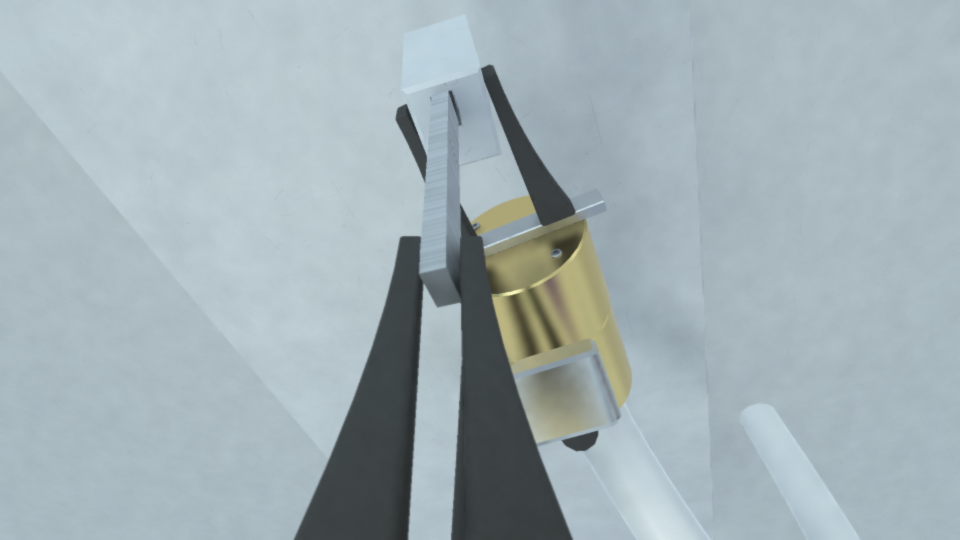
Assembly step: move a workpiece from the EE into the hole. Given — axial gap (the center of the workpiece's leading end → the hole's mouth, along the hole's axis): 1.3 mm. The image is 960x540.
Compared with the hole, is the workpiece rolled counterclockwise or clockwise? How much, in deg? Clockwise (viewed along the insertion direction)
1° counterclockwise
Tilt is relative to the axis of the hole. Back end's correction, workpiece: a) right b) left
a
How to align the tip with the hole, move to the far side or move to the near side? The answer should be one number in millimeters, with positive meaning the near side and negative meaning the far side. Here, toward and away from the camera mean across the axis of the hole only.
-1.9
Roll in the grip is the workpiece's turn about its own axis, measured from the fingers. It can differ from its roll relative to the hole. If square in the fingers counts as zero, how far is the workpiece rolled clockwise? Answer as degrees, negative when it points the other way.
-17
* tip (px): [445, 108]
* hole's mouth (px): [447, 112]
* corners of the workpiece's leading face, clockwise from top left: [431, 95], [448, 90], [458, 121], [442, 125]
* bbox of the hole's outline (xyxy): [431, 91, 462, 131]
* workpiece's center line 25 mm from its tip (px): [444, 145]
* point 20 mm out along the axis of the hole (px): [450, 139]
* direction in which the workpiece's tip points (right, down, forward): [-0.05, -0.71, 0.70]
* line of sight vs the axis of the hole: 25°
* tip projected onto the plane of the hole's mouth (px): [445, 106]
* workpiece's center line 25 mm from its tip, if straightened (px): [449, 144]
